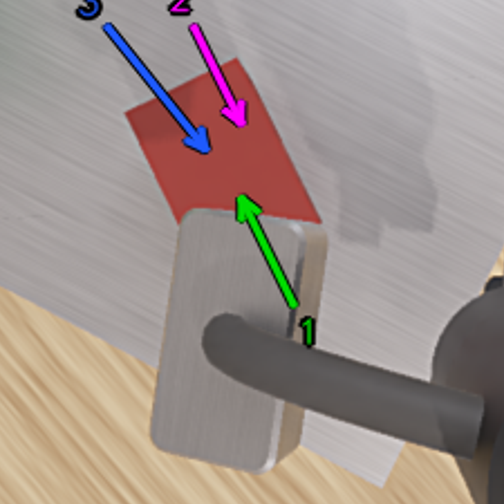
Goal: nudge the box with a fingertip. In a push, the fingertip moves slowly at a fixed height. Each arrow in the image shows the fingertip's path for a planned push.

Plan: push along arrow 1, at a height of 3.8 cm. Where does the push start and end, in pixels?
From (293, 304) to (241, 199)

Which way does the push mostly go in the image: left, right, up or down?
up

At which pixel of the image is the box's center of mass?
(230, 171)

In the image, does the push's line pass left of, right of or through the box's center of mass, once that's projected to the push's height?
Through it

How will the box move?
It slides along with almost no turn.
